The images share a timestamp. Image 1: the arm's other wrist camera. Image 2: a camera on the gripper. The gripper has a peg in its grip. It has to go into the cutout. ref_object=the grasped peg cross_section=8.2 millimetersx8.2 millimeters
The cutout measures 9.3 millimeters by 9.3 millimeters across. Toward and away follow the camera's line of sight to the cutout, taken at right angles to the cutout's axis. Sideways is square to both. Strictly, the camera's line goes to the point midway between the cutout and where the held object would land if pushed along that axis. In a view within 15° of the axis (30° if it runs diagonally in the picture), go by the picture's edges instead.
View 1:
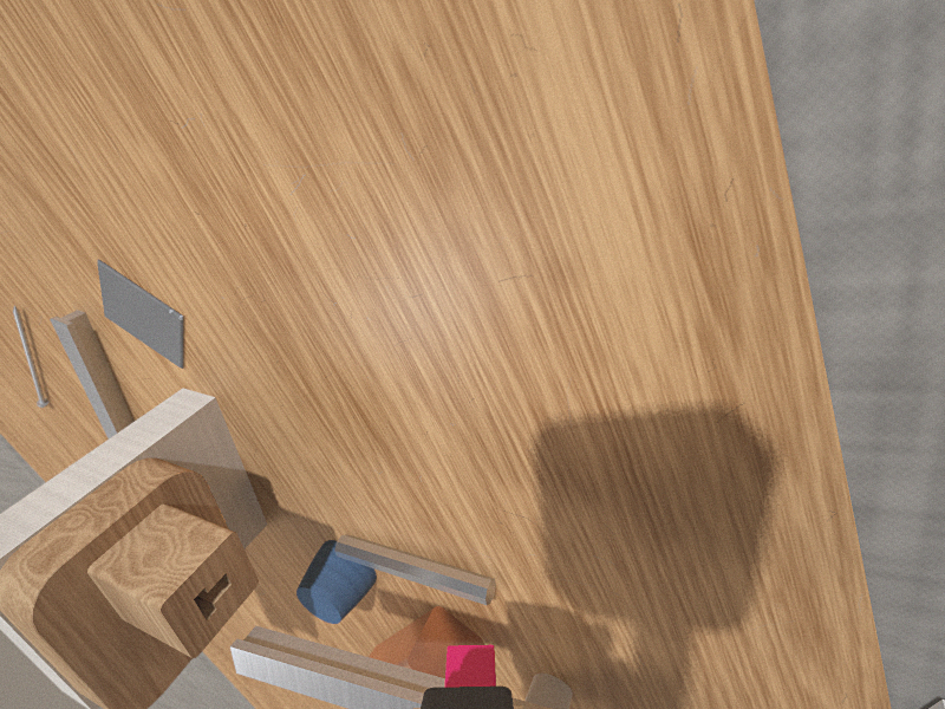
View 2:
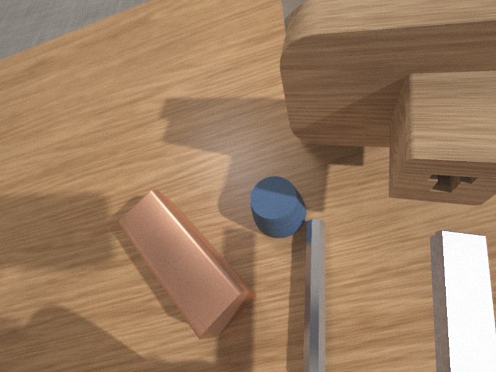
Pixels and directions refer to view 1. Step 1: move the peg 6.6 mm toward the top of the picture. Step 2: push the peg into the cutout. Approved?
Not yet. Swing the peg's back end 8° toward the bottom of the picture, pivoting on its leading end. Roll it 13° counterclockwise, as seen from its back end. Then make that move, and push it straight in.

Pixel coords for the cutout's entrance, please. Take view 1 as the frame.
(214, 594)

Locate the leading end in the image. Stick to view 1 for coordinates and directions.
(244, 645)

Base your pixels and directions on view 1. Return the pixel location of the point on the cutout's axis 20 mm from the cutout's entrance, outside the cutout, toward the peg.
(276, 623)

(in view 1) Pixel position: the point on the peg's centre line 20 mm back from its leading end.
(318, 666)

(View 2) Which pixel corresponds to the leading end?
(450, 234)

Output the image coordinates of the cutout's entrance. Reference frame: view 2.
(447, 184)

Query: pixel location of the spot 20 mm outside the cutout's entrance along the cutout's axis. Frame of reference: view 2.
(452, 264)

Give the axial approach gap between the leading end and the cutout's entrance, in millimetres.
15.1

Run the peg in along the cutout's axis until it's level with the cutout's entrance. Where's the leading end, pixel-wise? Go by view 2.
(445, 172)

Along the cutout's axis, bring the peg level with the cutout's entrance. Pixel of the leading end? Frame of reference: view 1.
(198, 621)
